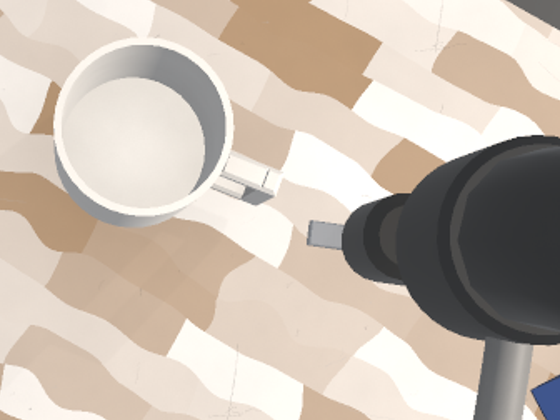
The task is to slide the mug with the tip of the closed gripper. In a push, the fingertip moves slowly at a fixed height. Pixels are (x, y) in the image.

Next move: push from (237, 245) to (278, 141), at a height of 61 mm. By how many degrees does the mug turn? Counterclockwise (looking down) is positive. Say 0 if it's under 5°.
27
